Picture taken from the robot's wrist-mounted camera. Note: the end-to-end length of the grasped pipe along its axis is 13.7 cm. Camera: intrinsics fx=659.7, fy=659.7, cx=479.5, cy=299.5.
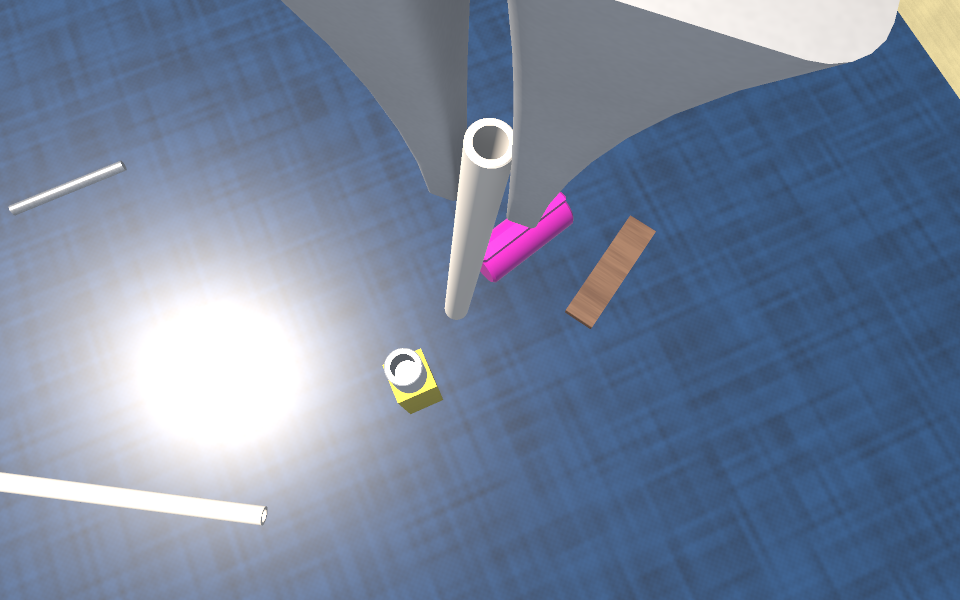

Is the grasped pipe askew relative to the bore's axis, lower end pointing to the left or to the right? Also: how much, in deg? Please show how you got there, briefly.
Lower end at (456, 308)
50 mm back along its center line: (463, 275)
If it were straight, that would be at (450, 265)
The difference has a component of 12.6 px to the right
At about 3.51 px/mm, that's 12.6 / 3.51 = 3.6 mm
Its upper end leans asin(3.6 / 50) = 4° that way, so its lower end points to the left
Answer: left, 4 degrees
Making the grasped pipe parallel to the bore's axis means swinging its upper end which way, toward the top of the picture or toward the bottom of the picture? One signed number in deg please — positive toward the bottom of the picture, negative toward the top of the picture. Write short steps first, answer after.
Lower end at (456, 308)
50 mm back along its center line: (463, 275)
If it were straight, that would be at (450, 265)
The difference has a component of 9.3 px toward the bottom of the picture
At about 3.36 px/mm, that's 9.3 / 3.36 = 2.8 mm
Its upper end leans asin(2.8 / 50) = 3° that way, so its lower end points toward the top of the picture
Answer: -3
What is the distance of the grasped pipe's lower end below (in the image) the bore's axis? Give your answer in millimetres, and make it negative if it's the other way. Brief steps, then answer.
Lower end at (456, 308), bore at (403, 366)
Gap along the axis ≈ 13.3 mm
Pushed straight in, it lands at (457, 316)
Its miss has a component of 49.9 px toward the top of the picture
Scale that way ≈ 2.63 px/mm
Offset = 49.9 / 2.63 = 19.0 mm
Answer: -19.0
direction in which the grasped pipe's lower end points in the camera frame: [-0.07, 0.20, 0.98]
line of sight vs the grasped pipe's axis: 11 degrees
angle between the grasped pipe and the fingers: 5 degrees
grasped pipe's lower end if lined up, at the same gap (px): (398, 360)
